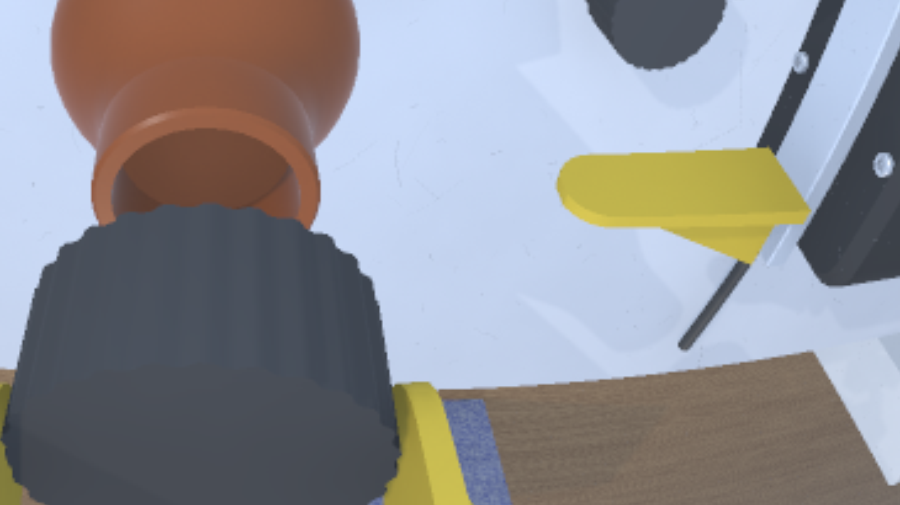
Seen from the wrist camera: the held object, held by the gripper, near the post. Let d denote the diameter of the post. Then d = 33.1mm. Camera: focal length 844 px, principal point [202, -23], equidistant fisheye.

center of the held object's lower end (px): [205, 326]
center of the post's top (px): [205, 203]
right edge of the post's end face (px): [316, 201]
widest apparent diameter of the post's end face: 221 px
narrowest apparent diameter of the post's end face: 163 px
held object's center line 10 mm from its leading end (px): [202, 397]
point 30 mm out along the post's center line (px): [206, 371]
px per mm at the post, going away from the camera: 5.2
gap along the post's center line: 27 mm
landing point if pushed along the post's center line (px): [204, 178]
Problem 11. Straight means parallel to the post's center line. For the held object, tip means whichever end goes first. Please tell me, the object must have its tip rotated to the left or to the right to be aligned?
To the left.
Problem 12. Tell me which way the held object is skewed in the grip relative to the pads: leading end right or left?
right
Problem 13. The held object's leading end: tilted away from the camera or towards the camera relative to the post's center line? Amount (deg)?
1° towards
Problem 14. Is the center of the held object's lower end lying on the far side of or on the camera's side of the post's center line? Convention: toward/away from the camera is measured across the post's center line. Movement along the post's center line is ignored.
camera's side
